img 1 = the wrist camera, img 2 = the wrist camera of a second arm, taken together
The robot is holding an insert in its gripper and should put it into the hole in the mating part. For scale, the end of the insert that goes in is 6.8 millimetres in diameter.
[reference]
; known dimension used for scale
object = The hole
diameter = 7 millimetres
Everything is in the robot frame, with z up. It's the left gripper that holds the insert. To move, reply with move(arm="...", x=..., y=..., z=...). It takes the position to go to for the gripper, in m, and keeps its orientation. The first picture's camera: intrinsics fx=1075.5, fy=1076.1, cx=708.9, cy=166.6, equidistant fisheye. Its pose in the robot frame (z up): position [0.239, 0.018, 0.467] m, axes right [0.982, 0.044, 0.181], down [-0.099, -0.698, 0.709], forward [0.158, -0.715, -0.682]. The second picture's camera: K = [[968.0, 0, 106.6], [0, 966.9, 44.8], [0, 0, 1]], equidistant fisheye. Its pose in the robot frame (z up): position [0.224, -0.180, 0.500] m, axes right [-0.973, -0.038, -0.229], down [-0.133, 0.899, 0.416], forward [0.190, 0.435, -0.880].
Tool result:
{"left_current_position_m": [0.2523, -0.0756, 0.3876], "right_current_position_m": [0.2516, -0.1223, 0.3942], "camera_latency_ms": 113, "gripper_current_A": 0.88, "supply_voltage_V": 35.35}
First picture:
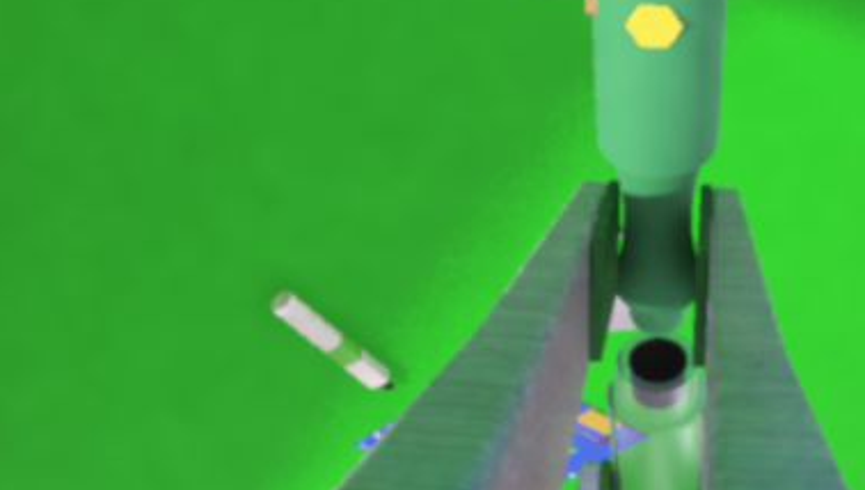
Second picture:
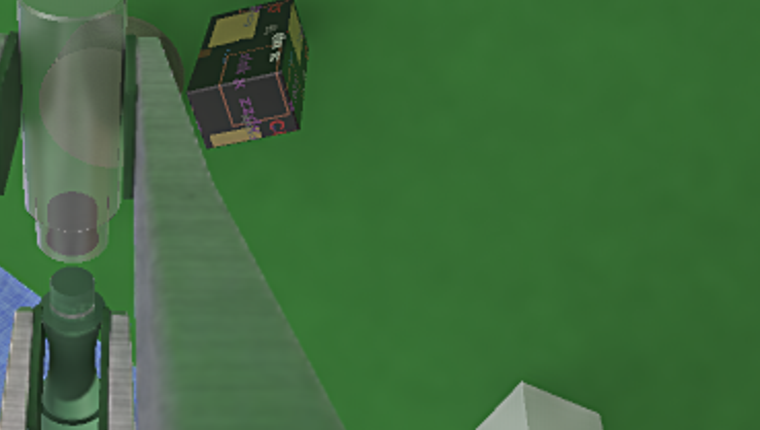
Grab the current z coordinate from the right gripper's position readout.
0.3942
